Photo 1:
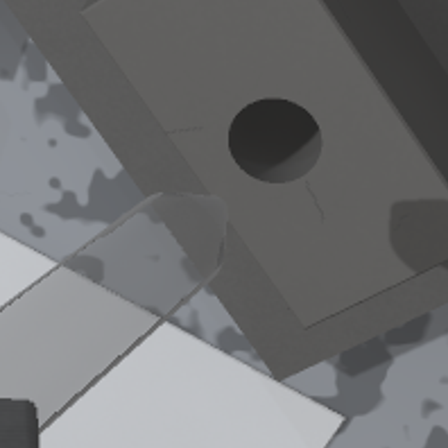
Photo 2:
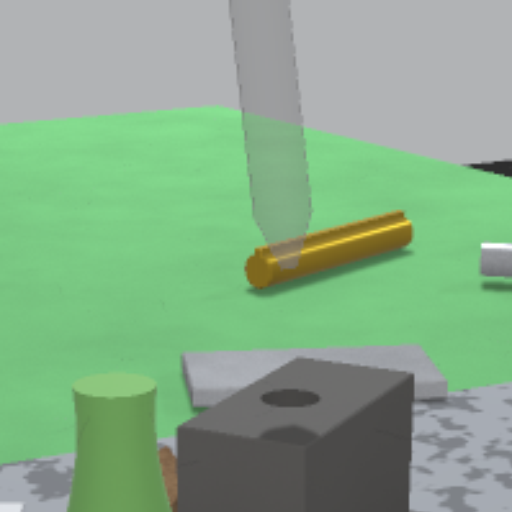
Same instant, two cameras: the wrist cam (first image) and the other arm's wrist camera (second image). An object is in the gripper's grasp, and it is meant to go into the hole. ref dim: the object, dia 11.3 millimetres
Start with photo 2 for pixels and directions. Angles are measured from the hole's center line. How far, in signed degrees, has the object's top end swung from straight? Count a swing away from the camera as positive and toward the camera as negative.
+16.6°
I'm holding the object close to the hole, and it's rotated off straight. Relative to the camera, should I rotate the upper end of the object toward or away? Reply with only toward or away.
toward
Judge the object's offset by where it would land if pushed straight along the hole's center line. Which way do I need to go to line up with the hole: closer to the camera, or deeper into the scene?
Closer to the camera.
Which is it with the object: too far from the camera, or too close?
Too far from the camera, 4.7 mm.
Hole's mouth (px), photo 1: [274, 141]
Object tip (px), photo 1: [216, 207]
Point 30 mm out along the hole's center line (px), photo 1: [249, 246]
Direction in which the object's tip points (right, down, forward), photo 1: [0.56, -0.29, 0.77]
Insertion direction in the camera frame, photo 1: [0.28, -0.36, 0.89]
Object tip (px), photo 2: [288, 268]
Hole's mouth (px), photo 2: [290, 398]
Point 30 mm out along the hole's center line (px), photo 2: [292, 246]
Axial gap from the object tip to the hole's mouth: 24.7 mm
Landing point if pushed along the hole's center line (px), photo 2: [287, 391]
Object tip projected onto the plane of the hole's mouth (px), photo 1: [240, 125]
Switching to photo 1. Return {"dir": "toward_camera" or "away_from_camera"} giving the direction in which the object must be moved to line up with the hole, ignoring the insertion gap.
{"dir": "away_from_camera"}
